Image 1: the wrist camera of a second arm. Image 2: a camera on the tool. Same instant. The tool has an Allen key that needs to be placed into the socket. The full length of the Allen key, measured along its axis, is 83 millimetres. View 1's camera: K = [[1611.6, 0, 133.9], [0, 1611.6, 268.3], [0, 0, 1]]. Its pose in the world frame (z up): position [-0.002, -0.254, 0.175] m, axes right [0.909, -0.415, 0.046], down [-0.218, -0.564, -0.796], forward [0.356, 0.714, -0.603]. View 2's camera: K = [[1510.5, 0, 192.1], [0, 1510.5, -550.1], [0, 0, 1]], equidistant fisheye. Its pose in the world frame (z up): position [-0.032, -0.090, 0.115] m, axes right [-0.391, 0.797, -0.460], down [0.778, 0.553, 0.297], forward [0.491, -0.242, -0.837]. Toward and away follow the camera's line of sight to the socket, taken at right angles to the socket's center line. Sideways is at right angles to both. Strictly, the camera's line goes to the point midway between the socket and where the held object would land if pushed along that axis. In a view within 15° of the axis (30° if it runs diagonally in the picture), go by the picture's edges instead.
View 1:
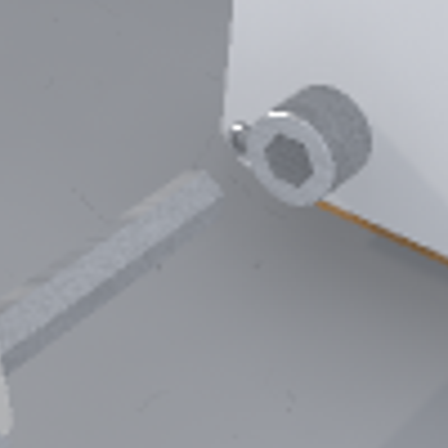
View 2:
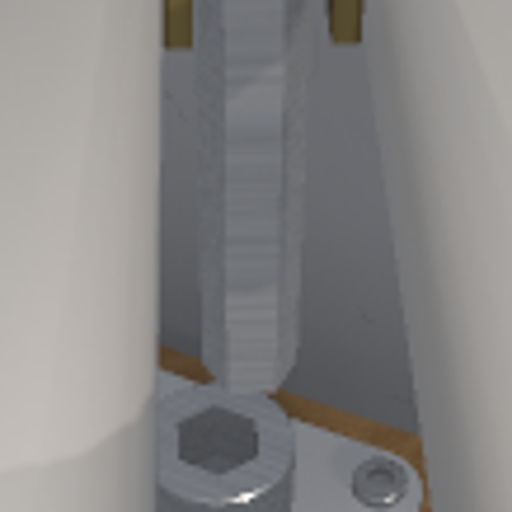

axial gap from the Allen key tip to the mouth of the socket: 18.4 mm
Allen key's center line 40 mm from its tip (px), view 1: [41, 309]
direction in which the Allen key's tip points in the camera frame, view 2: [0.02, 0.95, 0.33]
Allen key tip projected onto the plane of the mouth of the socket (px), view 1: [268, 147]
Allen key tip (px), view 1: [204, 193]
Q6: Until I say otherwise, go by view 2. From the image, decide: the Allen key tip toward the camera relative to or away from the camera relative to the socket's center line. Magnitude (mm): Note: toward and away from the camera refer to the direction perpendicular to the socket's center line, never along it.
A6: toward, 2.6 mm
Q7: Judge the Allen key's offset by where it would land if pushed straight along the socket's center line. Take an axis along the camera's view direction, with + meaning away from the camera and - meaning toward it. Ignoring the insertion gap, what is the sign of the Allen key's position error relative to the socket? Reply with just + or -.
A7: -
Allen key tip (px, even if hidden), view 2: [249, 365]
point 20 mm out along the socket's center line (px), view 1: [218, 211]
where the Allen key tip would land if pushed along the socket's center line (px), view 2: [248, 457]
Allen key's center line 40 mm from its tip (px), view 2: [251, 94]
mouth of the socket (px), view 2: [217, 439]
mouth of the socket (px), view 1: [288, 160]
